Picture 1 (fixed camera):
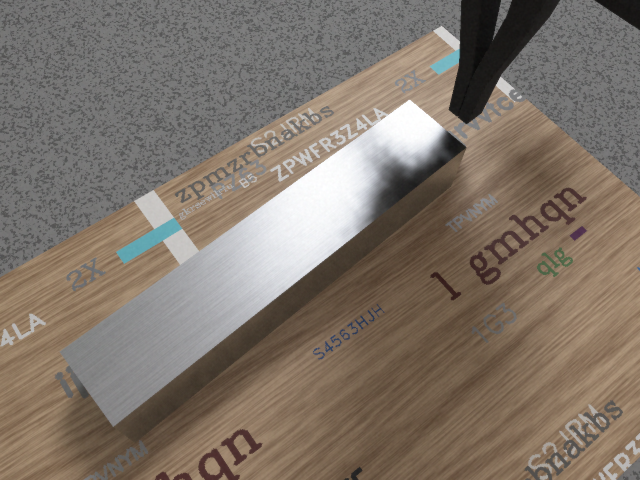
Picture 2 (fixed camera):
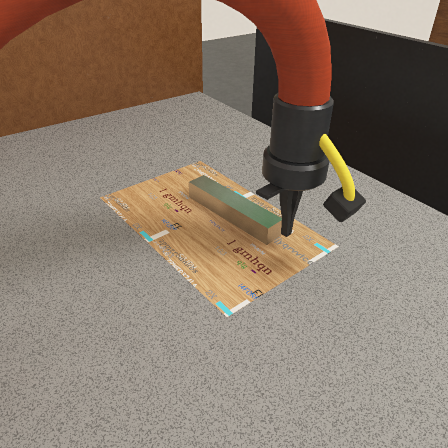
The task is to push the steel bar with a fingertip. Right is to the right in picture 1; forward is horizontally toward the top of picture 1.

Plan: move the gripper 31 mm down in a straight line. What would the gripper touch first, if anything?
The table
